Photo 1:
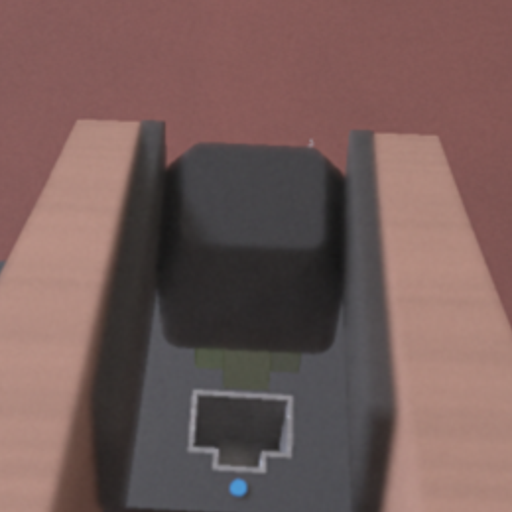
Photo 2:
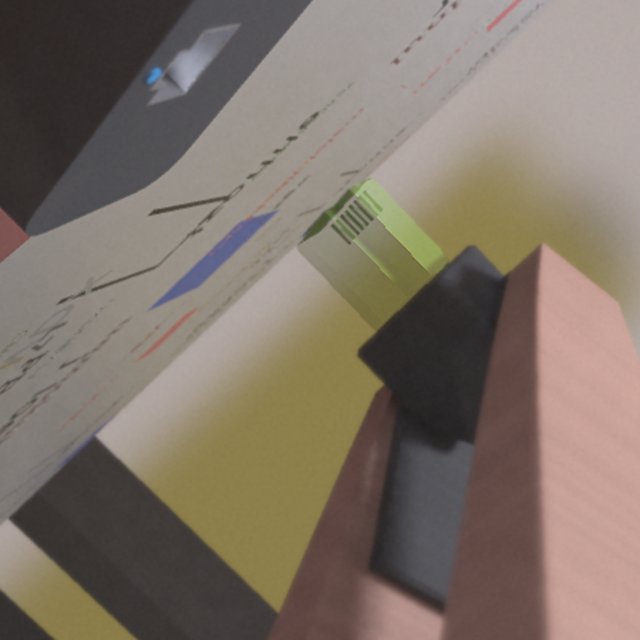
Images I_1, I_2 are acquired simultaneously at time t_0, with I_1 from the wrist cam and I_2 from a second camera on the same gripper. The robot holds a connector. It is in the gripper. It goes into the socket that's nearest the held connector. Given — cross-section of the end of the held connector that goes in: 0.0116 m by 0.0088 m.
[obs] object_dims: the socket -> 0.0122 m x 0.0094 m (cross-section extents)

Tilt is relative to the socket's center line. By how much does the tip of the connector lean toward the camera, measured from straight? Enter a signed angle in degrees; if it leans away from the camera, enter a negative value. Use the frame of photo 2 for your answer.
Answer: -4°
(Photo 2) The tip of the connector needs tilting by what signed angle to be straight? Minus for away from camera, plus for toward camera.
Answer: +4°
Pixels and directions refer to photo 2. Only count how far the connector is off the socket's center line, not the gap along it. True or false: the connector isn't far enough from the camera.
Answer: True
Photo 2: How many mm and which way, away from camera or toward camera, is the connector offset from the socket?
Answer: 1.0 mm toward the camera.
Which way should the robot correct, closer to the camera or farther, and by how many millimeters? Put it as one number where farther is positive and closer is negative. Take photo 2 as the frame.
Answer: +1.0 mm
